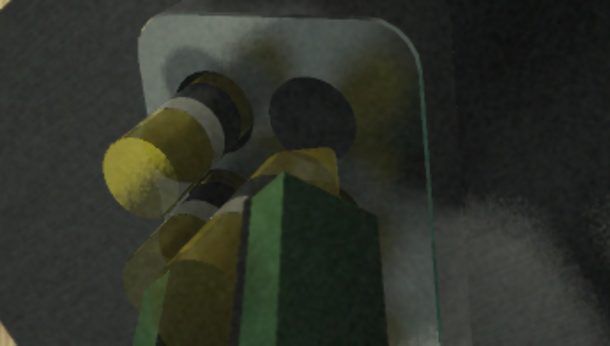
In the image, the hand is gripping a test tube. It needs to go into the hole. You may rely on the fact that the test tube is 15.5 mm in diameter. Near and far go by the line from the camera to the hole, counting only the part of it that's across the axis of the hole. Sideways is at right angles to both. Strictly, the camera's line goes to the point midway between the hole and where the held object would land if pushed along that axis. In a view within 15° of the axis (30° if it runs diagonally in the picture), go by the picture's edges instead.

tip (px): (326, 156)
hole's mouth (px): (311, 120)
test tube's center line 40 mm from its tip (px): (219, 293)
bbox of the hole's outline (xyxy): [269, 76, 356, 163]
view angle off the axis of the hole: 36°

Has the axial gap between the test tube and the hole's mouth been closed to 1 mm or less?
no
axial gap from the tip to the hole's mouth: 4.6 mm
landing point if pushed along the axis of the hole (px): (335, 144)

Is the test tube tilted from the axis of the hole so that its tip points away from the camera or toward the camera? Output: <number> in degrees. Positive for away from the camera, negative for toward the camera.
4

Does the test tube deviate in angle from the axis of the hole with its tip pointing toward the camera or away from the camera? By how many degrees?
away, 4°
